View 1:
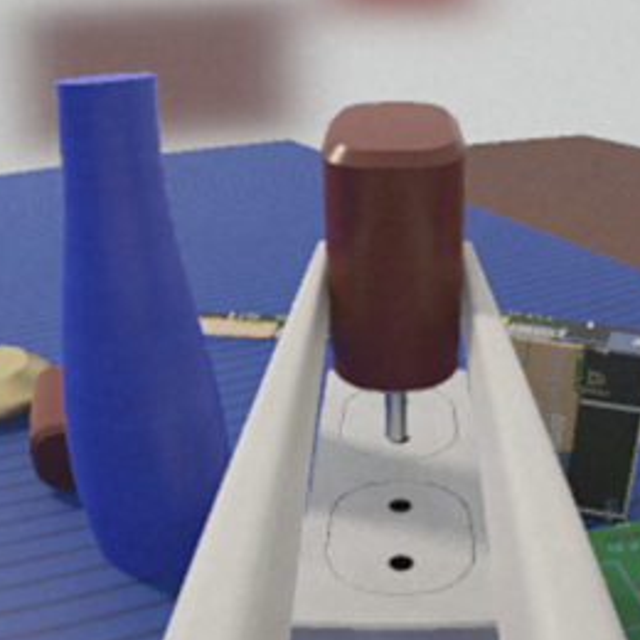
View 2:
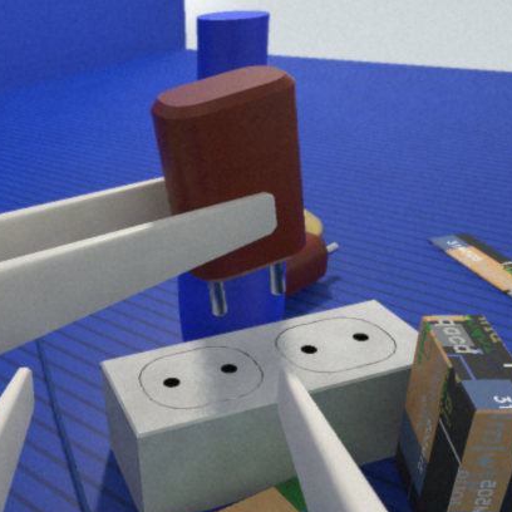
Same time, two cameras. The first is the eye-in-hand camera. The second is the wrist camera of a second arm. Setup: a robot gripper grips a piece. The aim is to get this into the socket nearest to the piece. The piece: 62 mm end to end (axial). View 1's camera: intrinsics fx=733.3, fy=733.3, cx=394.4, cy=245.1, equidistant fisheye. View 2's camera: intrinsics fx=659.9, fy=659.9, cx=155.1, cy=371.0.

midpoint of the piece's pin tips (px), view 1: (395, 407)
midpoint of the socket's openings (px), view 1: (400, 533)
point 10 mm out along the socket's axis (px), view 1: (400, 495)
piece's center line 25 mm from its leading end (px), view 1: (395, 306)
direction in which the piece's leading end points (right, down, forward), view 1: [0.01, 0.90, 0.43]
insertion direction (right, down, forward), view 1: [0.00, 0.95, 0.30]
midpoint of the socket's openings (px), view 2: (200, 375)
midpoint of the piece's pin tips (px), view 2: (249, 302)
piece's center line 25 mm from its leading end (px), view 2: (239, 225)
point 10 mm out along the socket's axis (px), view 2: (200, 348)
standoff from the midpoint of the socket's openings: 21.3 mm
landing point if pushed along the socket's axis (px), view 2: (247, 362)
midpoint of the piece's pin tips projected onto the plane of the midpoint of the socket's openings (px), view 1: (395, 487)
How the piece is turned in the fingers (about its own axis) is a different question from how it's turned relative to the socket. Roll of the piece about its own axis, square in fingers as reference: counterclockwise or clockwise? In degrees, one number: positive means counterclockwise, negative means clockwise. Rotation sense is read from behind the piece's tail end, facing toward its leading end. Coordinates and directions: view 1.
0
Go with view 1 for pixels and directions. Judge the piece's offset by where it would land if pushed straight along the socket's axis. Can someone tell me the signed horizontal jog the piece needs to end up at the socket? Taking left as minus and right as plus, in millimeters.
+1.0 mm
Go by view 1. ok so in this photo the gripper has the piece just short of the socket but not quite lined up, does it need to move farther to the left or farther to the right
farther to the right
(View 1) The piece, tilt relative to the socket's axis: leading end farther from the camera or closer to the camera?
farther
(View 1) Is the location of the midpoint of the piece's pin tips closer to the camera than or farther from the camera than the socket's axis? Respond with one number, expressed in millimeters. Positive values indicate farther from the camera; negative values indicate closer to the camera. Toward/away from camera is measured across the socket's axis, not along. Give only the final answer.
16.4
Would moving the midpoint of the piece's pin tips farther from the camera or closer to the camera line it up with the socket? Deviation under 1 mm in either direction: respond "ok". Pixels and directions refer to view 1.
closer
